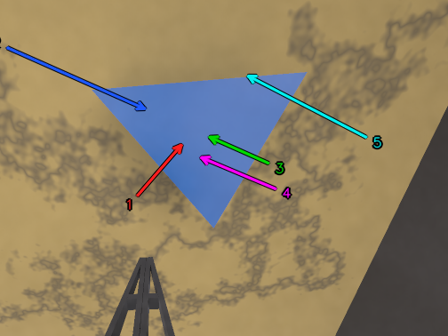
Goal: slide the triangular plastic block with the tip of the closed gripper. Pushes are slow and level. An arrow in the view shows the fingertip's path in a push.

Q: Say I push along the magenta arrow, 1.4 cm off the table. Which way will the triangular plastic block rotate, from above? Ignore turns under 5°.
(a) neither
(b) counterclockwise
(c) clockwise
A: c

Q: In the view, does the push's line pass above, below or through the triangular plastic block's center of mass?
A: Below it

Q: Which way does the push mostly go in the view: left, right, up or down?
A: left
